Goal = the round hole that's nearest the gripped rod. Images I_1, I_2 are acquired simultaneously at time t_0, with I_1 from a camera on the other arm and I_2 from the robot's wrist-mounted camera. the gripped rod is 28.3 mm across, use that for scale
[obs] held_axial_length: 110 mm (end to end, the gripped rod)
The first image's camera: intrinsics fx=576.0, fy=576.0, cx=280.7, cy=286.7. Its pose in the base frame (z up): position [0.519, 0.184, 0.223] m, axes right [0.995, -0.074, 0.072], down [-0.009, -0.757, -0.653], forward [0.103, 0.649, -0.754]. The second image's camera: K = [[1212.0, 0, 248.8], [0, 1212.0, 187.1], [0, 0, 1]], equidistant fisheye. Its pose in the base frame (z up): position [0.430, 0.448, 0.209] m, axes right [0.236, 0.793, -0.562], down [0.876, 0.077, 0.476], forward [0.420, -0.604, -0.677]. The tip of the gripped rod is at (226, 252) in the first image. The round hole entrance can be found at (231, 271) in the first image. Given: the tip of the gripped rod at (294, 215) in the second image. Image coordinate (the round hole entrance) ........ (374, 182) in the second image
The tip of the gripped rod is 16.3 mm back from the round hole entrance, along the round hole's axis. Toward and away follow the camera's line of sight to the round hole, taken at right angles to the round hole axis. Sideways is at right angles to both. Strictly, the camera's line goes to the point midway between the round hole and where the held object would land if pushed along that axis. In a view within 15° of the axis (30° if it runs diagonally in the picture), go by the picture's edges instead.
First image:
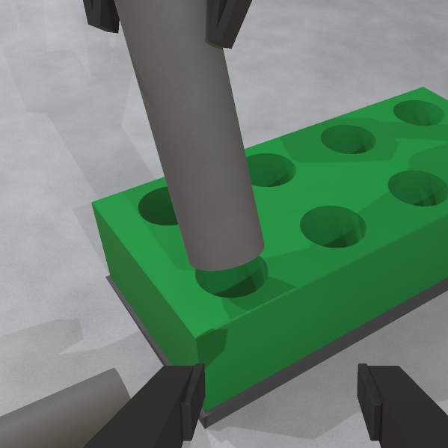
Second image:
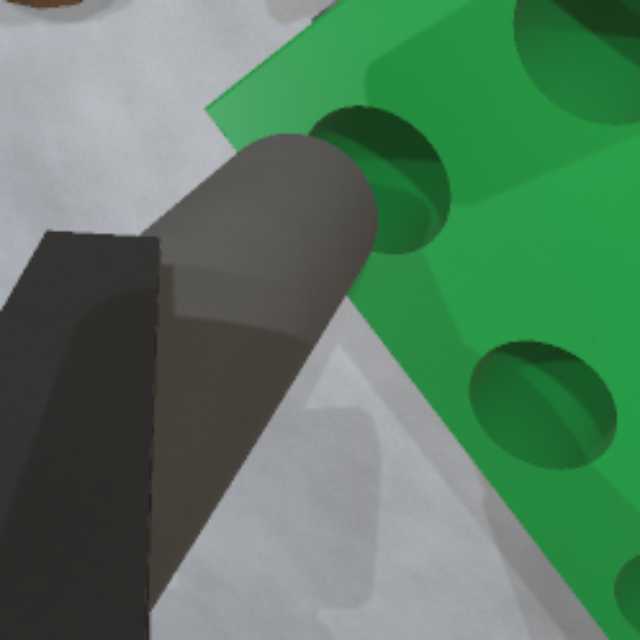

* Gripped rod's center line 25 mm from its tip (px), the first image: (210, 188)
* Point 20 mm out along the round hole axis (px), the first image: (229, 232)
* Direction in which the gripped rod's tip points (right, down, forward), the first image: [0.17, 0.86, 0.48]
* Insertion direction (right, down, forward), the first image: [-0.02, 0.70, 0.71]
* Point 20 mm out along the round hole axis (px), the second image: (320, 236)
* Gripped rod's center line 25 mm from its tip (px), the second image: (251, 265)
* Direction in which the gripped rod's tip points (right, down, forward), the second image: [0.29, -0.27, 0.92]
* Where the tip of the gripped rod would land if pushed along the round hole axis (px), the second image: (339, 173)
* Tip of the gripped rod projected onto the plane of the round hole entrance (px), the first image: (228, 283)
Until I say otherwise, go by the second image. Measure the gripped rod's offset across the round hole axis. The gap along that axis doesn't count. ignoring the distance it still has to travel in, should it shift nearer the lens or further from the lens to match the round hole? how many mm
nearer the lens, 4.3 mm
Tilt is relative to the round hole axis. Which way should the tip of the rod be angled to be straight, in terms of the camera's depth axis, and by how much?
Toward the camera, 19°
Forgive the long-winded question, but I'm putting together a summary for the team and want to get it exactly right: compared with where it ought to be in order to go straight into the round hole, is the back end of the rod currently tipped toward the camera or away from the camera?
Toward
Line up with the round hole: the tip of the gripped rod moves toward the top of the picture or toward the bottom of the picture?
Down
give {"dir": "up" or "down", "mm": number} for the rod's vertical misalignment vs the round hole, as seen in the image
{"dir": "up", "mm": 5.4}
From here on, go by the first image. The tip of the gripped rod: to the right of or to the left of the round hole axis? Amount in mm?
1.5 mm left
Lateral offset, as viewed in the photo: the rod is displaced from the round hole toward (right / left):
Left
